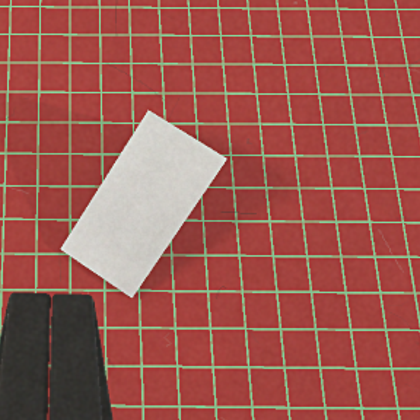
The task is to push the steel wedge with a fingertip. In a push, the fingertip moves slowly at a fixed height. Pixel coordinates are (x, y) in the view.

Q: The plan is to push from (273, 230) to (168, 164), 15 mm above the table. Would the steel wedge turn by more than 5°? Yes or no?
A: Yes
